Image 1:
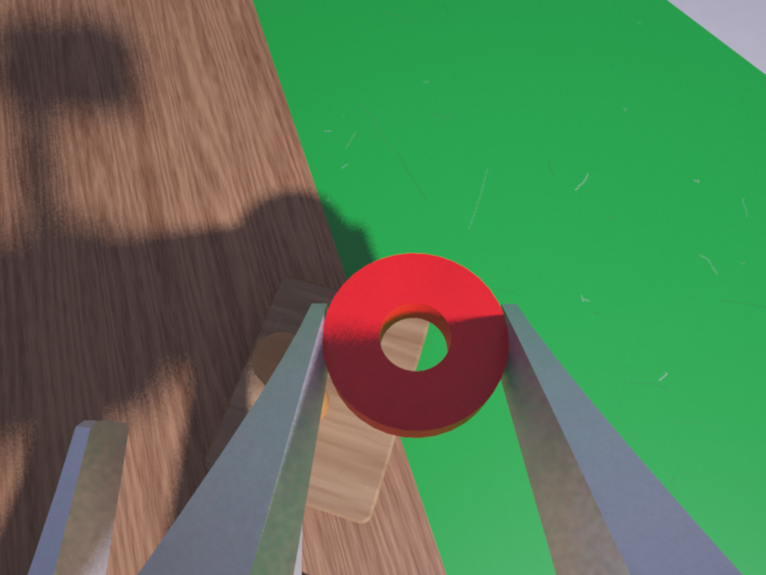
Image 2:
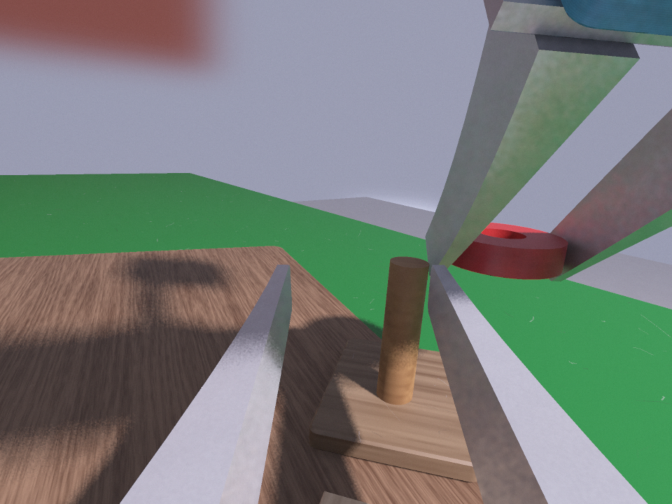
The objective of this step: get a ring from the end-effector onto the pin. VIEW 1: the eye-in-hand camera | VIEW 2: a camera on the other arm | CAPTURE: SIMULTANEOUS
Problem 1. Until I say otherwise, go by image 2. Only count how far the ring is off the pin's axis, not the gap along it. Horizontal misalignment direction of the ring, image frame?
right
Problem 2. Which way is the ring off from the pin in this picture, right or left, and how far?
Right, 32.7 mm
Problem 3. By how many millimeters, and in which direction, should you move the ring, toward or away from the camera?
15.0 mm toward the camera
